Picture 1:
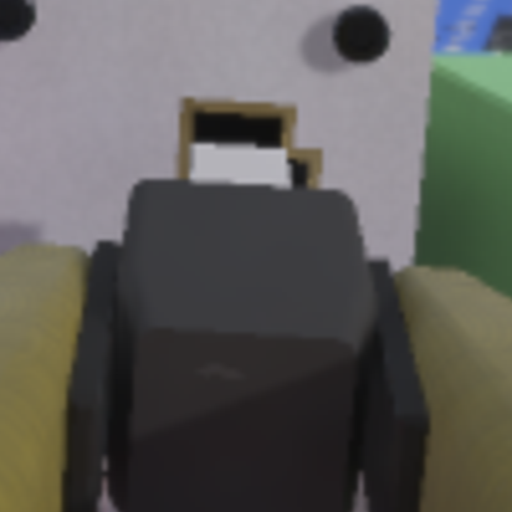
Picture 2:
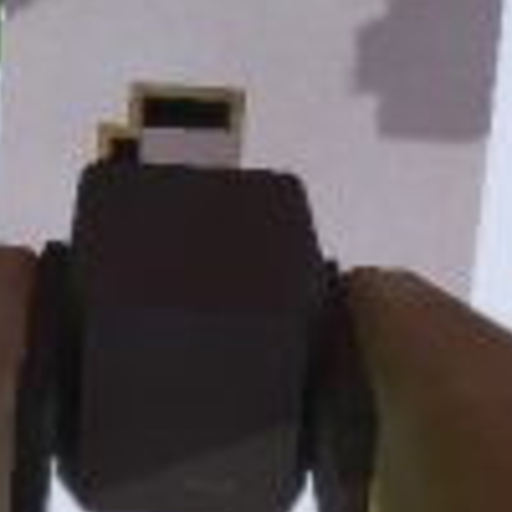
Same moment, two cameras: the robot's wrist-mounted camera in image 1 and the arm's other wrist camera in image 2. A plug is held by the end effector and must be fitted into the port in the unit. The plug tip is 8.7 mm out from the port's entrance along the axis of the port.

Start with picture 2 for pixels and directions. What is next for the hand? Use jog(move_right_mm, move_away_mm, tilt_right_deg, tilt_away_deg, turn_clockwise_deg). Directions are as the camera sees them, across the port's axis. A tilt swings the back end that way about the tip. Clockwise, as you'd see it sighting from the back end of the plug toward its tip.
jog(0.0, 0.0, 0, 0, 0)
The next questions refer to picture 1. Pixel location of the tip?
(233, 223)
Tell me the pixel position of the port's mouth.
(233, 189)
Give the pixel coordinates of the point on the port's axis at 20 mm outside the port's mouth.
(234, 274)
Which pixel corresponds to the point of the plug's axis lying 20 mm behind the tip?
(236, 320)
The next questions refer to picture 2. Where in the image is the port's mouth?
(182, 173)
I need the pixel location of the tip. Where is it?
(183, 207)
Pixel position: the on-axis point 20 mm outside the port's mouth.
(186, 257)
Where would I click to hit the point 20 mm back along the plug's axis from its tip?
(186, 302)
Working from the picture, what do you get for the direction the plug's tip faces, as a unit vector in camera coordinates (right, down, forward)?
[0.03, -0.31, 0.95]
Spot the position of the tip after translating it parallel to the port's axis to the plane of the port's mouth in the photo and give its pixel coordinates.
(182, 173)
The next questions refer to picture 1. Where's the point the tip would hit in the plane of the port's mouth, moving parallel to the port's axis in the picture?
(233, 189)
